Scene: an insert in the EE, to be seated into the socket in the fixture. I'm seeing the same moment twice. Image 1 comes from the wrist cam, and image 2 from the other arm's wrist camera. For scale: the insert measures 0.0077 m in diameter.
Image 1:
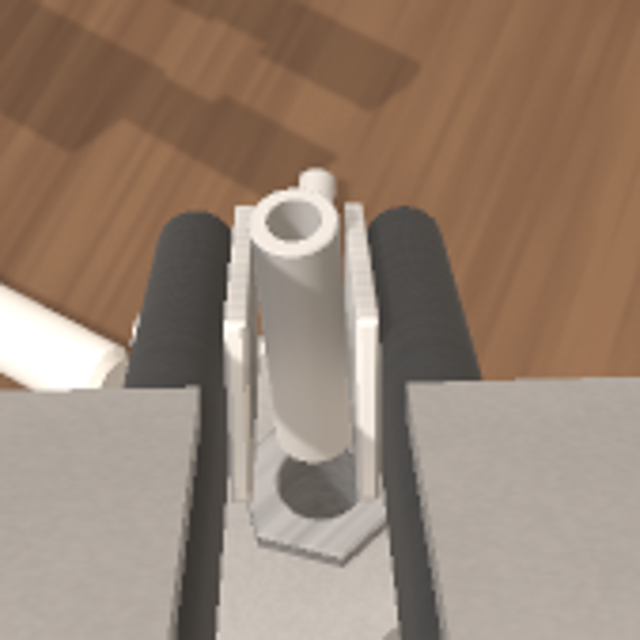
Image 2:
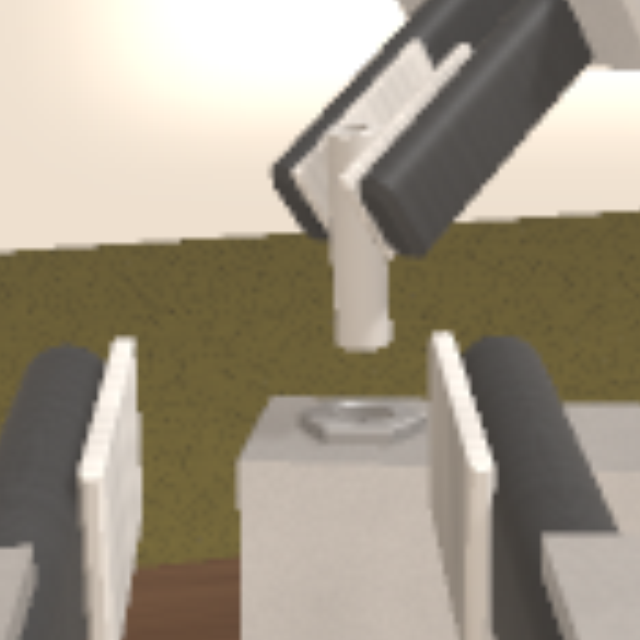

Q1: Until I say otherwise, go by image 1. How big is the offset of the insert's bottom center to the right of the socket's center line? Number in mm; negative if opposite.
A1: -0.4
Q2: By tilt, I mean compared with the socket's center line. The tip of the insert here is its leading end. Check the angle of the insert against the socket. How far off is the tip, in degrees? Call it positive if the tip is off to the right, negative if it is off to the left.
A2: +2°
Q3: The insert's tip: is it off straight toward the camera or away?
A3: Toward, by 6°.
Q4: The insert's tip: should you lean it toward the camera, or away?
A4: away
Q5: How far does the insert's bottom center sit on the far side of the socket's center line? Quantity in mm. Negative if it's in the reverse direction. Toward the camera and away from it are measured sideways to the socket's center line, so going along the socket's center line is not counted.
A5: 0.1
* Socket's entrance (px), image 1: (320,479)
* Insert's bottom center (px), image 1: (314,430)
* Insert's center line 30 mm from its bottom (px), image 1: (294,230)
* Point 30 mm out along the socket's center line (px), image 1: (315,327)
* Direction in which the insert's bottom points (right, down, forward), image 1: [0.07, 0.64, 0.76]
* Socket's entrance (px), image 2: (362,412)
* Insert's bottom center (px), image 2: (363,341)
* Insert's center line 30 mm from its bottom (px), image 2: (352,137)
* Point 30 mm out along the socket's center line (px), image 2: (362,209)
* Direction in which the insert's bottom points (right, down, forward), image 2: [0.07, 0.93, 0.36]
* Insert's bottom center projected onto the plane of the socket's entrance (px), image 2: (363,413)
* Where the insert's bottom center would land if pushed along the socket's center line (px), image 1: (316,478)
